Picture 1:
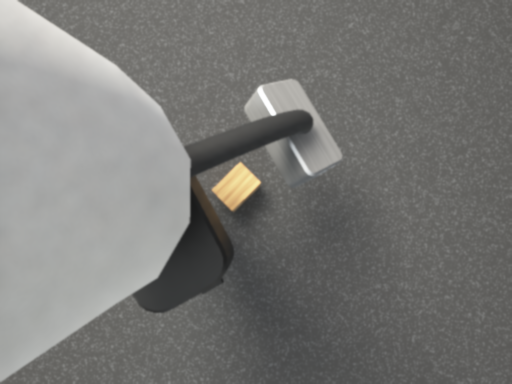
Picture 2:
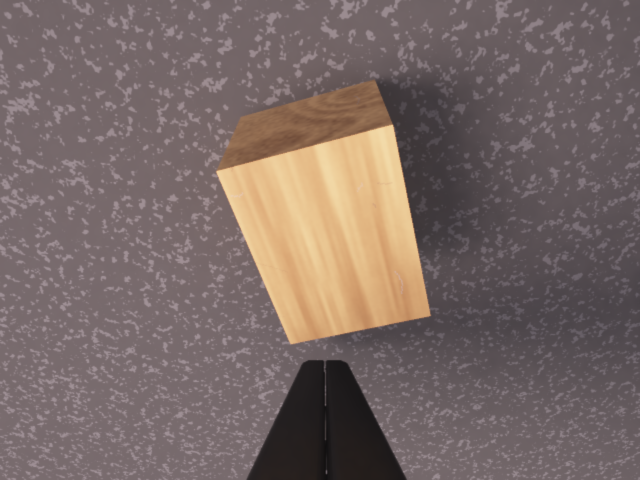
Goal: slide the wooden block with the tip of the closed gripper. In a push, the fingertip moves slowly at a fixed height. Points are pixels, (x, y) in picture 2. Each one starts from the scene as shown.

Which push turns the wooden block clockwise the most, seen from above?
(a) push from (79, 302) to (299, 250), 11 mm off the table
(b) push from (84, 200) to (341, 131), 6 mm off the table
(b)

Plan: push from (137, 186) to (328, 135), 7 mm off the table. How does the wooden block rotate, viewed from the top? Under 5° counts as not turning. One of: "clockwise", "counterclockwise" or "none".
clockwise

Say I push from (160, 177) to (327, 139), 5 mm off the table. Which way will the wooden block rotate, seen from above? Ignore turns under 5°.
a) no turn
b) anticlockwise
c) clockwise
c

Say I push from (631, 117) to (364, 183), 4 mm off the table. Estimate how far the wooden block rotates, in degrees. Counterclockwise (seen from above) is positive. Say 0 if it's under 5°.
0
